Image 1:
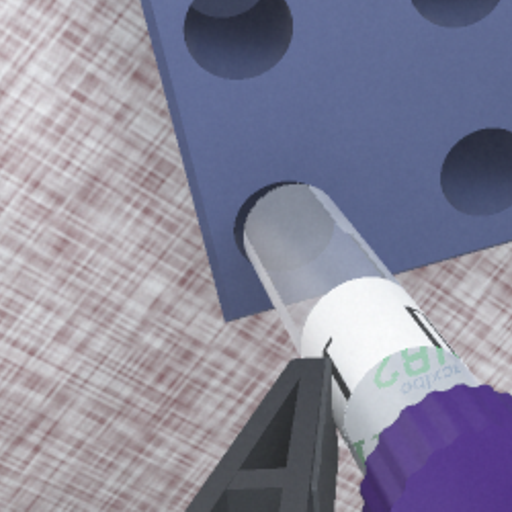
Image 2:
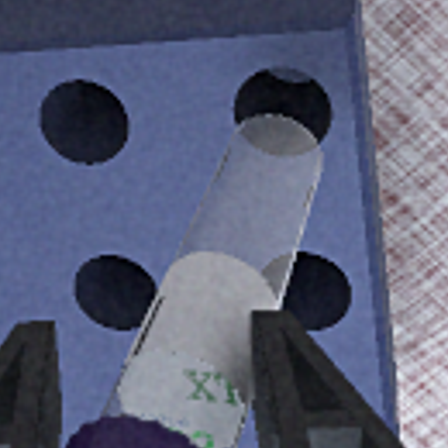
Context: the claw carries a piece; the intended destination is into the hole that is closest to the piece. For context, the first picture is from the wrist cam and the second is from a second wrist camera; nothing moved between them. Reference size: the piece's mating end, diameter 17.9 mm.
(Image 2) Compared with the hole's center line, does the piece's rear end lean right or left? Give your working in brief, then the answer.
Tip at [276, 152]
50 mm back along its center line: [205, 336]
If it were straight, that would be at [245, 314]
The difference has a component of 34.9 px left
At about 7.0 px/mm, that's 34.9 / 7.0 = 5.0 mm
Its rear end leans asin(5.0 / 50) = 6° that way, so its tip points right
Final answer: Left

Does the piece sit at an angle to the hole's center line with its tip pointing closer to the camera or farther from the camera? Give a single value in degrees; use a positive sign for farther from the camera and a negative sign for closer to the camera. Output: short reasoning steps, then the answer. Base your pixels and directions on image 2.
Tip at [276, 152]
50 mm back along its center line: [205, 336]
If it were straight, that would be at [245, 314]
The difference has a component of 34.2 px farther from the camera
At about 5.73 px/mm, that's 34.2 / 5.73 = 6.0 mm
Its rear end leans asin(6.0 / 50) = 7° that way, so its tip points closer to the camera
Final answer: -7

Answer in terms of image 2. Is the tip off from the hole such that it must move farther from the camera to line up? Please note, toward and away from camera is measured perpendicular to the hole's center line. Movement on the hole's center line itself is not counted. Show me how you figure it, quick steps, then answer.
Image 2: tip at [276, 152], hole at [282, 112]
Image 1: tip at [291, 229], hole at [284, 226]
Let g be the gap along the axis, d the offset away from image 2's camera, and s the offset to the right in image 2
s ≈ 0.3 mm
In image 2 it looks 7.7 mm out along the axis: 0.43 g + 0.9 d = 7.7
In image 1 it looks 0.7 mm out along the axis: 0.49 g - 0.83 d - 0.27 s = 0.7
Solving: g = 8.9 mm, d = 4.3 mm
Final answer: No
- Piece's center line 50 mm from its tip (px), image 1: [379, 362]
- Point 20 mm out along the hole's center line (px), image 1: [299, 282]
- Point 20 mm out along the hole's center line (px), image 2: [272, 160]
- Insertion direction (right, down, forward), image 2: [0.22, -0.32, 0.92]
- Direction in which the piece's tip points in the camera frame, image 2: [0.33, -0.41, 0.85]
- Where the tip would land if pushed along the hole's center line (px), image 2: [280, 132]
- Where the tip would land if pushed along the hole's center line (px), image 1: [284, 206]

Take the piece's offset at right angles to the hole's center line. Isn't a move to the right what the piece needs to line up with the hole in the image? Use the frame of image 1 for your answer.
No

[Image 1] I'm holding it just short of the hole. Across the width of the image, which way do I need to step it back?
To the left.
